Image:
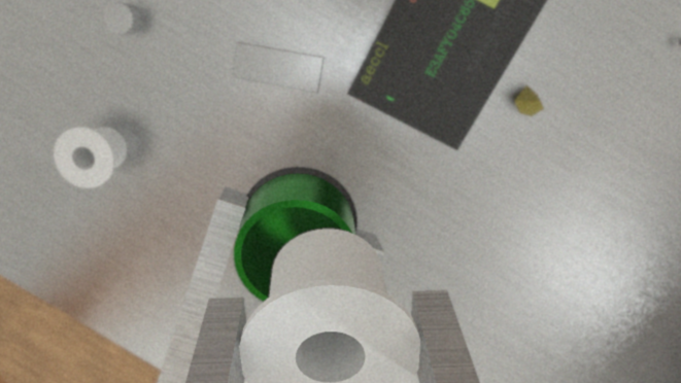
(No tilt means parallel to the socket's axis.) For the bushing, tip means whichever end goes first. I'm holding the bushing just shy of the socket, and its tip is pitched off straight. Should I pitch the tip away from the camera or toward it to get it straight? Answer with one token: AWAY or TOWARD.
AWAY
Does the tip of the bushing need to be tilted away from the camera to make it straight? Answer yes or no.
yes
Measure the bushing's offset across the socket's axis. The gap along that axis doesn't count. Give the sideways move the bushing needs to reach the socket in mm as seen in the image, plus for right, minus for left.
-9.2 mm
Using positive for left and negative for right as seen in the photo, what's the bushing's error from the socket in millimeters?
-9.2 mm
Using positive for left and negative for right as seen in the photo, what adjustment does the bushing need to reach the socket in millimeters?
+9.2 mm
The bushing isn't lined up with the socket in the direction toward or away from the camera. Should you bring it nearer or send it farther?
Nearer
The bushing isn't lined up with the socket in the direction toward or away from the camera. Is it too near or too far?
Too far
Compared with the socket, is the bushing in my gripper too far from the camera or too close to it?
It's too far from the camera.
